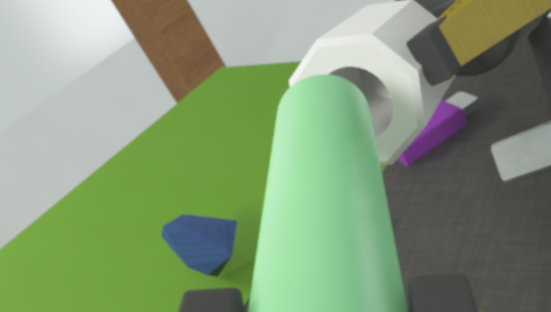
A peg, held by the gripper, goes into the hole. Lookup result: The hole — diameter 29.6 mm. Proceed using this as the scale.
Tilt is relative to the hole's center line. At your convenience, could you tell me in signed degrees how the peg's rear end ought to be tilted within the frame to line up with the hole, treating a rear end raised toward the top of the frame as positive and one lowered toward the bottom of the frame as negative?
+1.6°

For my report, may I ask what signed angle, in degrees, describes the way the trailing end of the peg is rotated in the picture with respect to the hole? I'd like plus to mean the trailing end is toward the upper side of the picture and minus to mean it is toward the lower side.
-1.6°

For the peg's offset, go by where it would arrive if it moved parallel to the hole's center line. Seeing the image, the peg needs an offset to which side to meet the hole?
The left

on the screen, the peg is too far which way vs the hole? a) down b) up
b

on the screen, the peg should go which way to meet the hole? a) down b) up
a

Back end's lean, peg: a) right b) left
a

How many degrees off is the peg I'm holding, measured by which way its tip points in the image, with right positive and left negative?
-21.5°
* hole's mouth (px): [353, 105]
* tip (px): [323, 118]
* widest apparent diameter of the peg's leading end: 93 px
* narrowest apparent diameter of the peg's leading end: 84 px
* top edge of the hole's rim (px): [354, 66]
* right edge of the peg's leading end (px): [370, 117]
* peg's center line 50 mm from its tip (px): [325, 203]
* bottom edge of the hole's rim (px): [353, 142]
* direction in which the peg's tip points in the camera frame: [-0.01, -0.43, 0.90]
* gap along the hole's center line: 32.6 mm
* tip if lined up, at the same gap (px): [321, 140]
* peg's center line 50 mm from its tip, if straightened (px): [250, 191]
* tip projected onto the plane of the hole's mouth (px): [356, 85]
